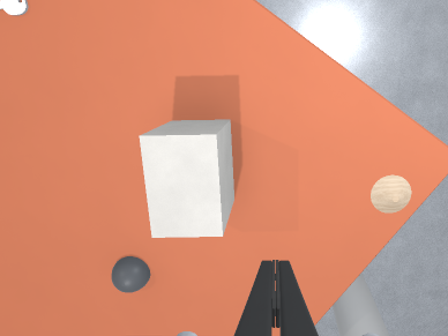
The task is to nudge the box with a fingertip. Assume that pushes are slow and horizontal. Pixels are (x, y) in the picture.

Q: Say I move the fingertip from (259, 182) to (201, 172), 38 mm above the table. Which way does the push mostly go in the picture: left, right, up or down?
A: left

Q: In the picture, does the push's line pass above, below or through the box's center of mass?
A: Through it

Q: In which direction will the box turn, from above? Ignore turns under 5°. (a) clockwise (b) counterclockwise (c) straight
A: c
